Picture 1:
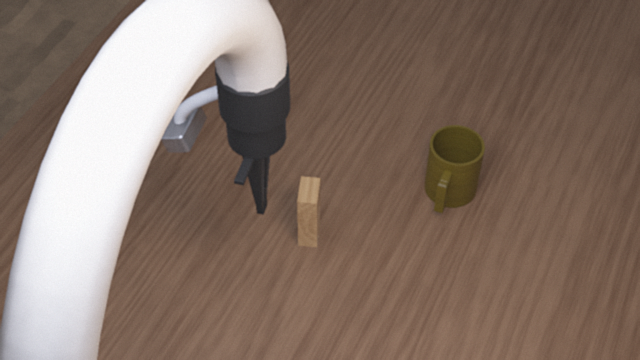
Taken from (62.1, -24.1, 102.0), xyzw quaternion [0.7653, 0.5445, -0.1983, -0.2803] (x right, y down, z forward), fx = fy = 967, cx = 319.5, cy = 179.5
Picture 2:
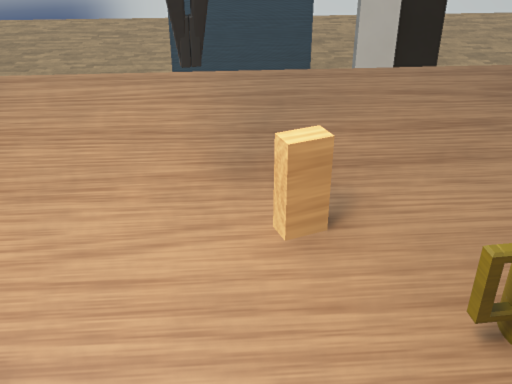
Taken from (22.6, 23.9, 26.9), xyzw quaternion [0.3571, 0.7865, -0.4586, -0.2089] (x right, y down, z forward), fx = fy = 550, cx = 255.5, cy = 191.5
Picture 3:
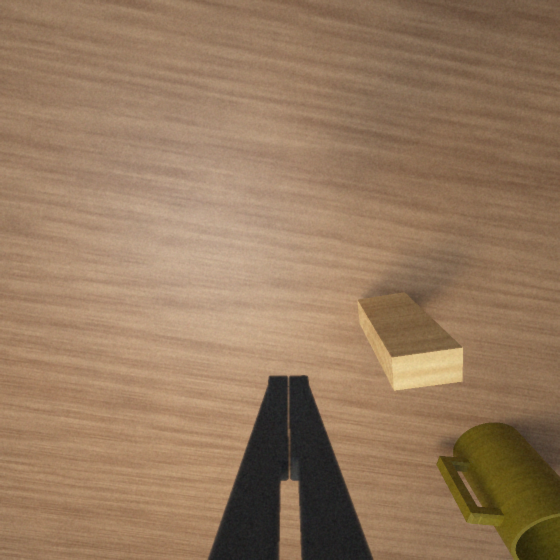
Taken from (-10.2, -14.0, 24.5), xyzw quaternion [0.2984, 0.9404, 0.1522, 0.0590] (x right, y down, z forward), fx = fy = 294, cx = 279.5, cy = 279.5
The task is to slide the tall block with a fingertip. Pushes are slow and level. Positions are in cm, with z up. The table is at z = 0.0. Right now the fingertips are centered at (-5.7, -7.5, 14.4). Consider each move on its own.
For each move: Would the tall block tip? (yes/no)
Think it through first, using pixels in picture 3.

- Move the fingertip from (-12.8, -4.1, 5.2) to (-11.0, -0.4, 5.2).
Center of mass: (400, 333)
Path: (400, 281) to (402, 333)
The push is 5.2 cm up, and the edge of the base is 1.2 cm past the center of mass.
Tipping takes table friction over about 0.2, and most tables have more.
Answer: yes

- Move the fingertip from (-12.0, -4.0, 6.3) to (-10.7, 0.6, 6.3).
Center of mass: (400, 333)
Path: (396, 293) to (411, 353)
The push is 6.3 cm up, and the edge of the base is 1.3 cm past the center of mass.
Tipping takes table friction over about 0.2, and most tables have more.
Answer: yes
